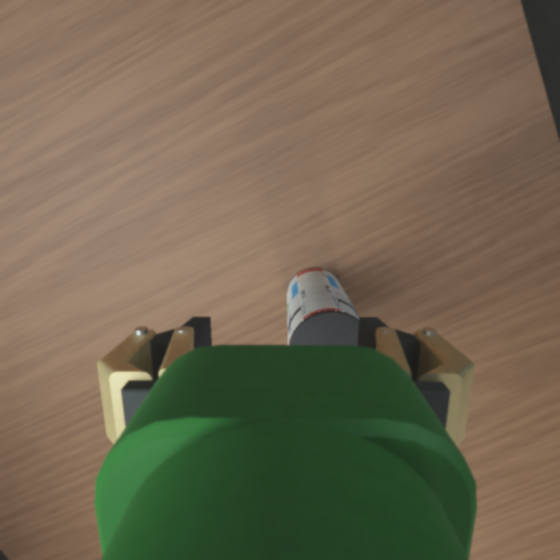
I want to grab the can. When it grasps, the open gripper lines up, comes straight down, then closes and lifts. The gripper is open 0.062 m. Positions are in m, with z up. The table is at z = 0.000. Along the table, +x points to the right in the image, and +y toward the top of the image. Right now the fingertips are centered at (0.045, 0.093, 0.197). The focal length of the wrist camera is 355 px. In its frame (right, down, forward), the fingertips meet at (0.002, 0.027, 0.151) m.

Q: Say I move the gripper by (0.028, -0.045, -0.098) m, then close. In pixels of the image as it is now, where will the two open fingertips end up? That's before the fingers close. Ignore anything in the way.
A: (280, 345) and (366, 345)

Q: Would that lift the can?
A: Yes.

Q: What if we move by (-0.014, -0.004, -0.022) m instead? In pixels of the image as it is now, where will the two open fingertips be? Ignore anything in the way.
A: (193, 331) and (320, 331)

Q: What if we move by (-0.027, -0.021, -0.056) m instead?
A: (186, 336) and (290, 336)
